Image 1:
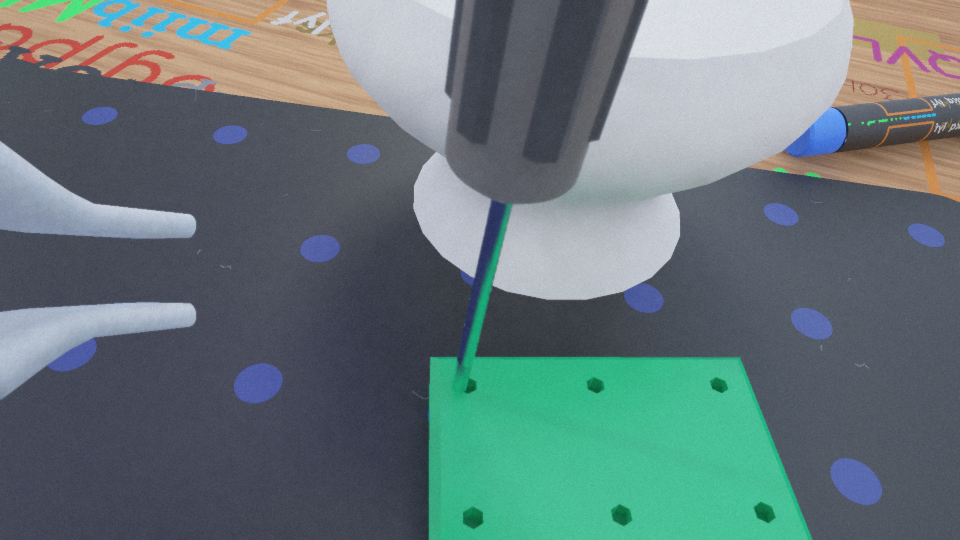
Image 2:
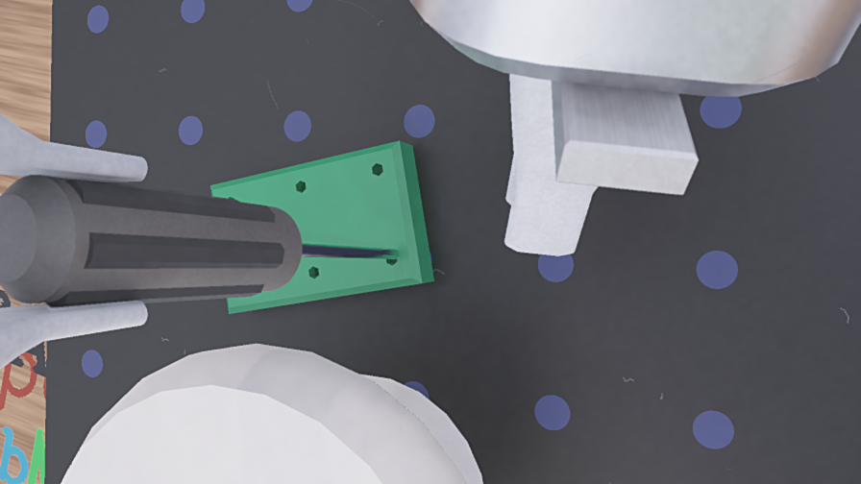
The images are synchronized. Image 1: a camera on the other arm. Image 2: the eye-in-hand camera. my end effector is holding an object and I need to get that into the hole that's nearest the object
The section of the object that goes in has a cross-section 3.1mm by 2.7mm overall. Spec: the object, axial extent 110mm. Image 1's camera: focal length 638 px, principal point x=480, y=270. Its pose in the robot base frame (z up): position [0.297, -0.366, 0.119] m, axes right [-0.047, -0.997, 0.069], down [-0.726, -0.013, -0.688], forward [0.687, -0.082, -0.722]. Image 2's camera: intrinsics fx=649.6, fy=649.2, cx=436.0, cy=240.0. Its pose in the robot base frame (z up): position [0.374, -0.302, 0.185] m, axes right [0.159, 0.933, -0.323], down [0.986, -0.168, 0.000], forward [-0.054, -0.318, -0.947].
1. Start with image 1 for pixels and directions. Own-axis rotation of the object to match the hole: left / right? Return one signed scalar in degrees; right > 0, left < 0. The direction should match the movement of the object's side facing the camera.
-2
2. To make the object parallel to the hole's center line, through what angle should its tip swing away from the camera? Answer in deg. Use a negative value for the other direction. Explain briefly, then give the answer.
Tip at x=458, y=387
50 mm back along its center line: x=502, y=198
If it were straight, that would be at x=474, y=185
The difference has a component of 10.0 px toward the camera
At about 4.67 px/mm, that's 10.0 / 4.67 = 2.1 mm
Its back end leans asin(2.1 / 50) = 2° that way, so its tip points away from the camera
So: -2
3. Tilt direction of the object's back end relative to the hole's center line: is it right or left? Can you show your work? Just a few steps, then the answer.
Tip at x=458, y=387
50 mm back along its center line: x=502, y=198
If it were straight, that would be at x=474, y=185
The difference has a component of 28.9 px right
At about 7.33 px/mm, that's 28.9 / 7.33 = 3.9 mm
Its back end leans asin(3.9 / 50) = 4° that way, so its tip points left
So: Right
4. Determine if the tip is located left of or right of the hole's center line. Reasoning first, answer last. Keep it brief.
Tip at x=458, y=387, hole at x=467, y=385
Gap along the axis ≈ 1.2 mm
Pushed straight in, it lands at x=458, y=390
Its miss has a component of 8.9 px left
Scale that way ≈ 5.1 px/mm
Offset = 8.9 / 5.1 = 1.7 mm
So: Left
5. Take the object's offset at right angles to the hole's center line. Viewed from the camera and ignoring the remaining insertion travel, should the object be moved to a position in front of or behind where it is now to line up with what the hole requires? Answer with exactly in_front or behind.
behind
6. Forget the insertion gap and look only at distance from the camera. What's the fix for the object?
Move it away from the camera.
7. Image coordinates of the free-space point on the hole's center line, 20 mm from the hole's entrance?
x=474, y=321
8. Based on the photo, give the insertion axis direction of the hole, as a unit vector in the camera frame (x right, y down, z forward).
[-0.07, 0.69, 0.72]
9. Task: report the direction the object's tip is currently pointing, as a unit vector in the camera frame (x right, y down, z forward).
[-0.14, 0.65, 0.75]
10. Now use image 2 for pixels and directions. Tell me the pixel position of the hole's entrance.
x=391, y=259
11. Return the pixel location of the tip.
x=395, y=253
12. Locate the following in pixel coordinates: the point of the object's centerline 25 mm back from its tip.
x=349, y=252
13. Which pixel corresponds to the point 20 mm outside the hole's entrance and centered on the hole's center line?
x=361, y=261
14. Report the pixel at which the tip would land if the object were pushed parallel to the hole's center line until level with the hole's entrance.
x=396, y=253
